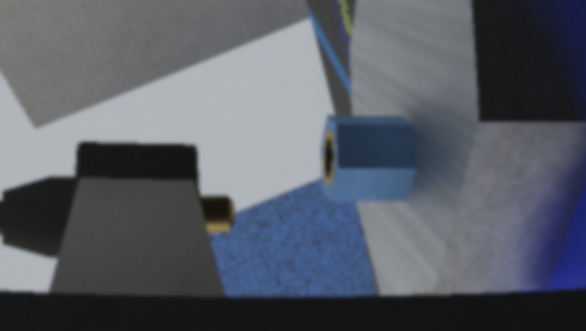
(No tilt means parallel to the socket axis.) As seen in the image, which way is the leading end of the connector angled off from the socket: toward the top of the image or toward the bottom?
top
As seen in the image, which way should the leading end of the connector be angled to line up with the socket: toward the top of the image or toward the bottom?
bottom
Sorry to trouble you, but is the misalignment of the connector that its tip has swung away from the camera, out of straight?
Yes
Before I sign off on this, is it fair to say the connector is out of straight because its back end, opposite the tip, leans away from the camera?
No
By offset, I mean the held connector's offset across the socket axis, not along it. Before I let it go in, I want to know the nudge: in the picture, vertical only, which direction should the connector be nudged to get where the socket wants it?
Up
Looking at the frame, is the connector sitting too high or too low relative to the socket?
Too low
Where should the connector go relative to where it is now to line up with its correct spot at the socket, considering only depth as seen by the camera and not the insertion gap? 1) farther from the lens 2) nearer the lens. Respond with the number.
2
